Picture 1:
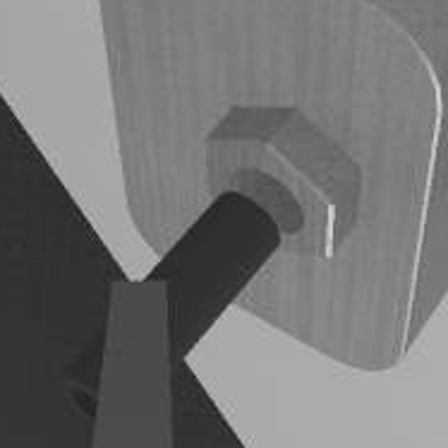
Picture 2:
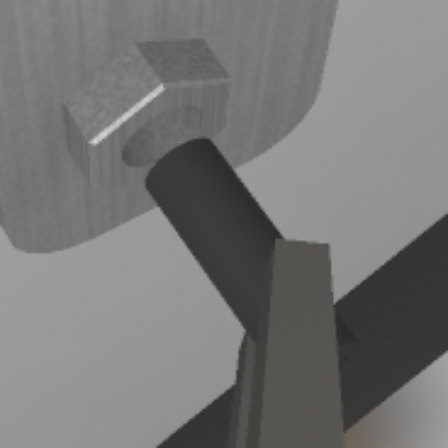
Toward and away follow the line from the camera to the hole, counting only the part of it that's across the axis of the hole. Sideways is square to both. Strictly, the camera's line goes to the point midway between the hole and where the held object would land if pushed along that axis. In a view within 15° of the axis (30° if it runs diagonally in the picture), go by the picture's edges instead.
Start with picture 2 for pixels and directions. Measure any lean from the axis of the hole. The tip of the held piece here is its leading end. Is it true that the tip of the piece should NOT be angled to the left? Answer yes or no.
yes

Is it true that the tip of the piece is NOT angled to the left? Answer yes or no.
no

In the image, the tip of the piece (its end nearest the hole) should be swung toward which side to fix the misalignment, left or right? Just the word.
right
